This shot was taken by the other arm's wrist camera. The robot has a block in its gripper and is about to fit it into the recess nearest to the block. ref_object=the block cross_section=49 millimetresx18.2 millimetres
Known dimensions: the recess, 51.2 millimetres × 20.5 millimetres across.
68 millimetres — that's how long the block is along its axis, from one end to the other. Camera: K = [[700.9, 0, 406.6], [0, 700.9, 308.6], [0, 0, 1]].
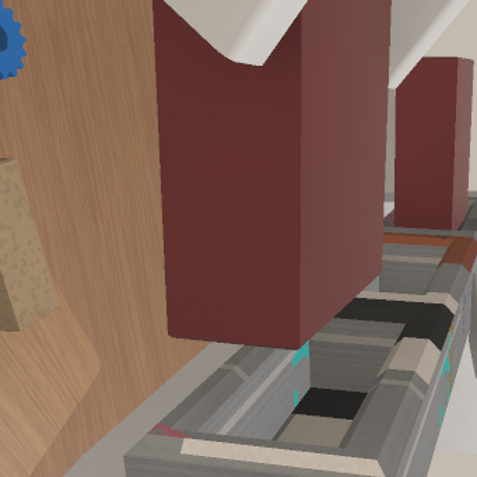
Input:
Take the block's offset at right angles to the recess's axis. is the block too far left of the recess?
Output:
yes

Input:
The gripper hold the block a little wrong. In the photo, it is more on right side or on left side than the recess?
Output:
Left side

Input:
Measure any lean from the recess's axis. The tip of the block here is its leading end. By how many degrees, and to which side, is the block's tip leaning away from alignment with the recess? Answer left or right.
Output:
2.1 degrees, left

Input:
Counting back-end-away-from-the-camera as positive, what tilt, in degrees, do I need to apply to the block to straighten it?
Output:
-3.5 degrees

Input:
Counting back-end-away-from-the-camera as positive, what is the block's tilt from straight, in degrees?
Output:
3.5 degrees

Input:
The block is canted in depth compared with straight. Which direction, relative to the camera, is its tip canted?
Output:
Toward the camera
